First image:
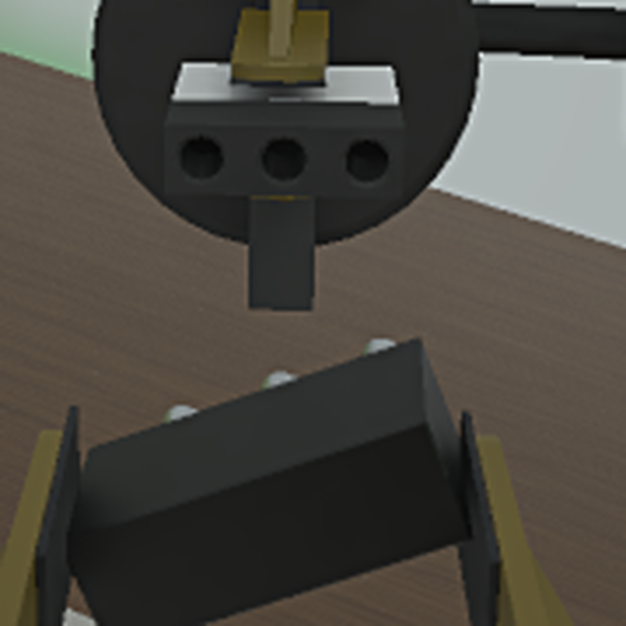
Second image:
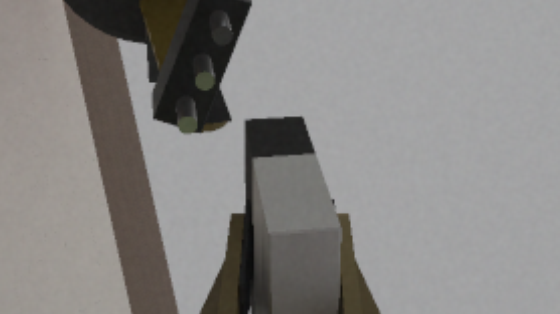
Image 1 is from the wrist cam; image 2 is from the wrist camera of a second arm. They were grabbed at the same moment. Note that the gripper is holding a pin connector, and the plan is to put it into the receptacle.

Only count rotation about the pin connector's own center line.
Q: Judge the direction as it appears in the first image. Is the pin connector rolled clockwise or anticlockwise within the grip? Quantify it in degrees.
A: Anticlockwise, 22 deg
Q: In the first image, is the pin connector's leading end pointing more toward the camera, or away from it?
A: Away
